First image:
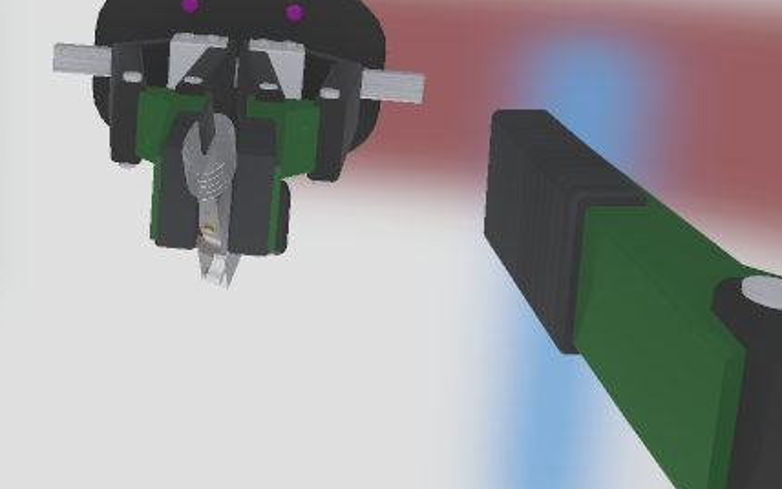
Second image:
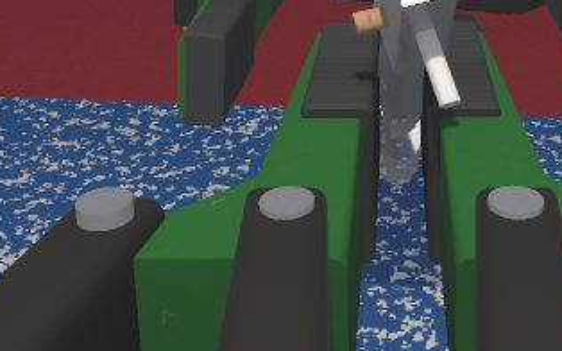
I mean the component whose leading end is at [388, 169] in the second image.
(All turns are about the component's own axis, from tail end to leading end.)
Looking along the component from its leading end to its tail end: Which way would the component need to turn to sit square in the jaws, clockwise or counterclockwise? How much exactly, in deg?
counterclockwise, 17°
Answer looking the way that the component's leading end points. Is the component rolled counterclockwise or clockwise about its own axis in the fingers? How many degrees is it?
counterclockwise, 17°
